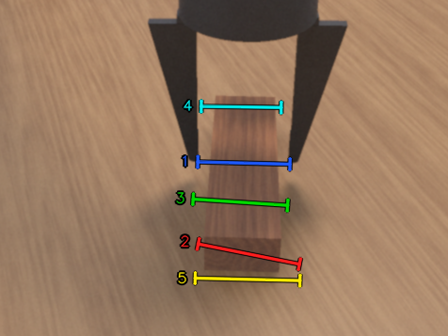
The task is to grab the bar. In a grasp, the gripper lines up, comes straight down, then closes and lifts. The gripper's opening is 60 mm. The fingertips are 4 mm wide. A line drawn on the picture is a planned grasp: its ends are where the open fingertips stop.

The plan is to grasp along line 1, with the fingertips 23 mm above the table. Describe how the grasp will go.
It's held firmly, and lifts cleanly.
